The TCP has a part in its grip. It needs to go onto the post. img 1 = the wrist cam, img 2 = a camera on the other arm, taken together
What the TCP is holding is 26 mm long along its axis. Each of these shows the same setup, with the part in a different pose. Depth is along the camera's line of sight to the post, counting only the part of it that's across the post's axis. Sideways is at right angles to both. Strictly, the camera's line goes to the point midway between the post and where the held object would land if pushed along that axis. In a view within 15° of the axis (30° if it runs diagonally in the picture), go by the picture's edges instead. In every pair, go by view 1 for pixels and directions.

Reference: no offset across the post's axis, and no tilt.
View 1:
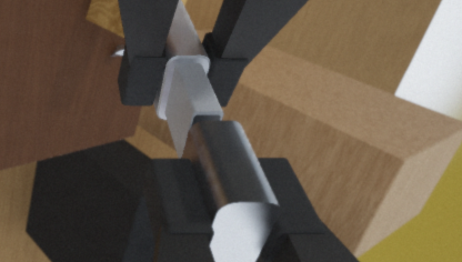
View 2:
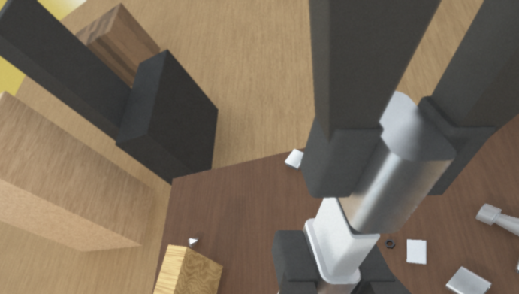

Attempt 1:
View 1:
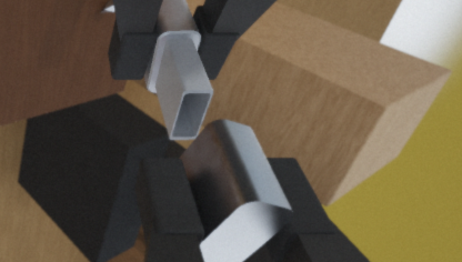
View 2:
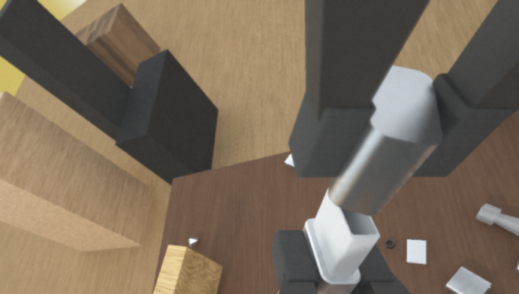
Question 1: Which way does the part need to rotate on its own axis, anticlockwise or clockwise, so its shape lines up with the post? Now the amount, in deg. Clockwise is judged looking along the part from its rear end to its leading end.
anticlockwise, 21°

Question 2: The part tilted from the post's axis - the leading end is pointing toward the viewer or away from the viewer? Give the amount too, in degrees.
away, 6°

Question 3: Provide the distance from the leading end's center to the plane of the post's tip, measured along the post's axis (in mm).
11.8 mm

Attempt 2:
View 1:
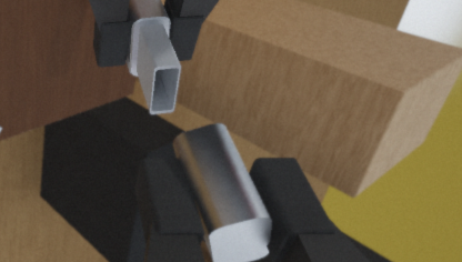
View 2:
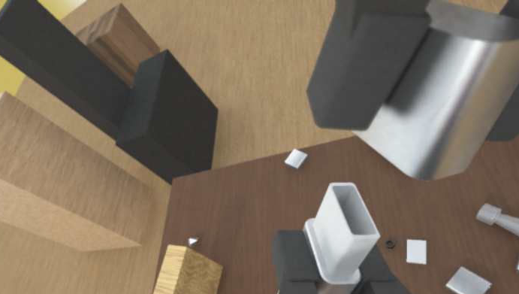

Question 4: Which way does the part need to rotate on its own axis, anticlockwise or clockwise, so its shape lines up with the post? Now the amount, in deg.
clockwise, 15°

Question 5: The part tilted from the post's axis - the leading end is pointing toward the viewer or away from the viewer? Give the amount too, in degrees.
toward, 6°

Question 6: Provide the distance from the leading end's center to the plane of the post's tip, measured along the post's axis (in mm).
30.2 mm
